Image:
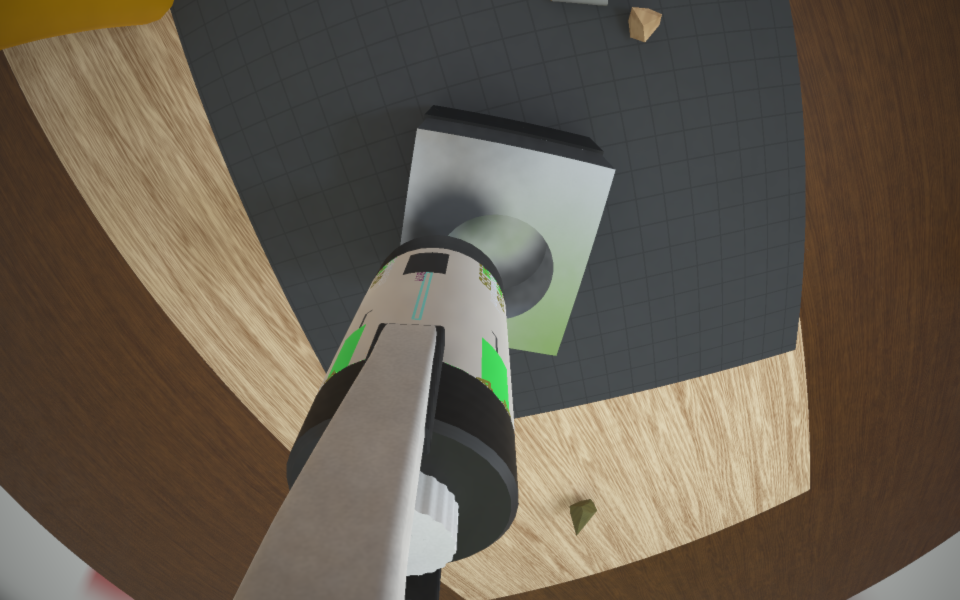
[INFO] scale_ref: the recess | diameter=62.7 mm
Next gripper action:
Tilt the gripped bottle's back end 4° away from the viewer, pivoting on its leading end. Shift the gripped bottle 27 mm to the right. Then push it straight in.
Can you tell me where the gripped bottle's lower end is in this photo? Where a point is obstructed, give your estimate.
(439, 295)
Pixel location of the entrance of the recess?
(494, 270)
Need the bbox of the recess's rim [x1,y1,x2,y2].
[436, 214, 552, 319]
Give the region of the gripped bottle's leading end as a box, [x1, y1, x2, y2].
[379, 238, 499, 347]
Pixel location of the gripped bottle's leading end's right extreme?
(499, 301)
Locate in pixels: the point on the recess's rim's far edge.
(488, 319)
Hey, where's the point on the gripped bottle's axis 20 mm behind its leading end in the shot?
(435, 315)
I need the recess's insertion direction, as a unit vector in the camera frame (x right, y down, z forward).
[0.02, -0.50, 0.87]
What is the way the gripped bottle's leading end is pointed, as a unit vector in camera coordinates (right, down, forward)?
[0.01, -0.44, 0.90]
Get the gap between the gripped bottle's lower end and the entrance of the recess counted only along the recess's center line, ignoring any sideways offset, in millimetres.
33 mm
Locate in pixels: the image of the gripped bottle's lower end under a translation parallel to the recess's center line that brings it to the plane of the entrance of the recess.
(445, 265)
